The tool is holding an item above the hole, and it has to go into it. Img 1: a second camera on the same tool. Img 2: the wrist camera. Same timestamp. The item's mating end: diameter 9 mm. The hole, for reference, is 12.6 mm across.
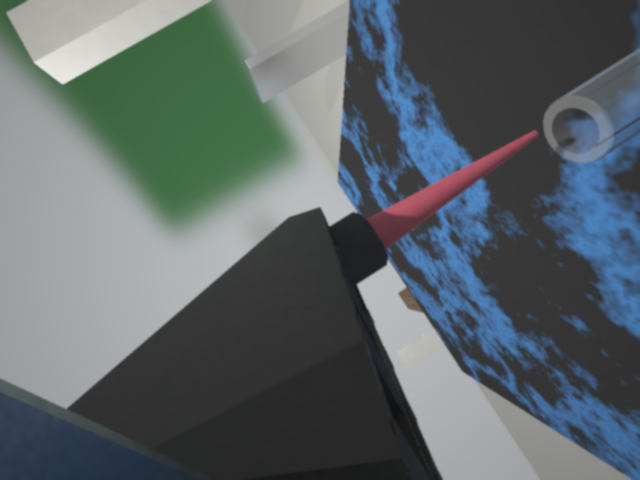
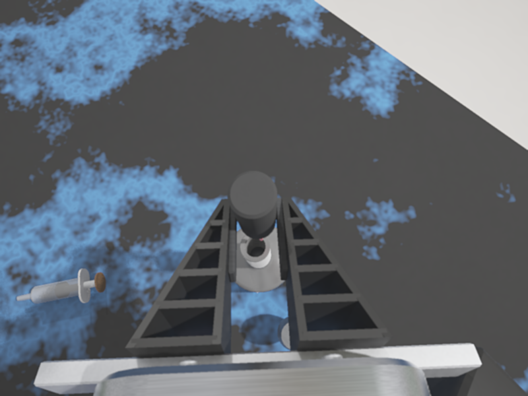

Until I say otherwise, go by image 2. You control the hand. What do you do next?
Move the item 4.0 mm to the left and 2.9 mm toward the bottom of the picture. Then push it straight in.
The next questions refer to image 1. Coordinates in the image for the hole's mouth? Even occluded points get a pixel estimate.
(574, 131)
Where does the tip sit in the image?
(535, 133)
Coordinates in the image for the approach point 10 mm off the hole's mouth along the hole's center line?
(542, 151)
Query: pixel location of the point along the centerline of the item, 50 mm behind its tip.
(369, 238)
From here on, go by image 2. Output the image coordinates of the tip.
(261, 239)
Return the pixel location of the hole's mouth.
(255, 246)
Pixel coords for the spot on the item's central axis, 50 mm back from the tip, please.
(257, 221)
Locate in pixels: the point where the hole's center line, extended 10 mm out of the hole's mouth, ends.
(254, 244)
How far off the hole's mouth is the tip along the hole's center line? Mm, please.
9.5 mm
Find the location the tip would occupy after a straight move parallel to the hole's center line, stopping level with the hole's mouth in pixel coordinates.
(261, 241)
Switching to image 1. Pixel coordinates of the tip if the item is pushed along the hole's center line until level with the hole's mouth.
(565, 114)
